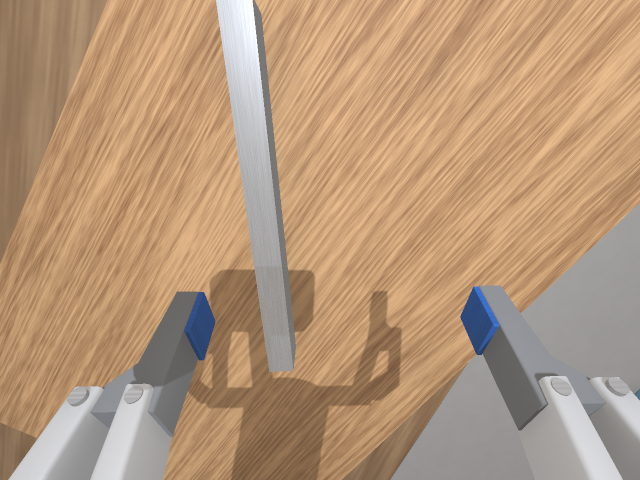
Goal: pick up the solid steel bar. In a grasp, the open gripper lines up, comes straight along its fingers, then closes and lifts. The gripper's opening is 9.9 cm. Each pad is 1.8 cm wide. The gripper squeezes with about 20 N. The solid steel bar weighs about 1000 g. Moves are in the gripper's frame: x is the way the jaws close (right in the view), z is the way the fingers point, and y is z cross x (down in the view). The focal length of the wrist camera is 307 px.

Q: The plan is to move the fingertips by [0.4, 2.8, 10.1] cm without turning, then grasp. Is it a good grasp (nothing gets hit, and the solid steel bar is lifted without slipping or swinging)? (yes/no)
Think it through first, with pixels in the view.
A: Open fingertips: [264, 216] and [405, 213]
Their height above the table: 1.1 cm
Way in: a finger hits the solid steel bar at [251, 246].
Answer: no
